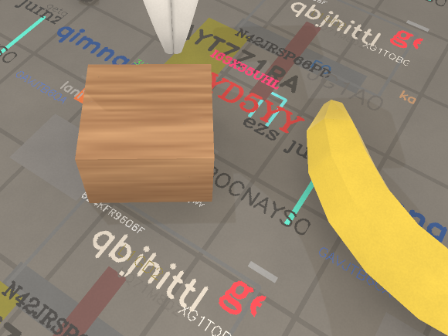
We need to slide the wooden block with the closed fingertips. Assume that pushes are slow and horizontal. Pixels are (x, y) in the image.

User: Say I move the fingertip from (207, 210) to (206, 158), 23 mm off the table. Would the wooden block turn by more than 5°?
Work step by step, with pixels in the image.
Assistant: In the image, it goes mostly up.
The center of mass is at (150, 133). Projected to the push's height, it's at (149, 129).
The push's line passes right of the center of mass.
Pushing up, right of the center of mass, turns it counterclockwise.
Answer: Yes.
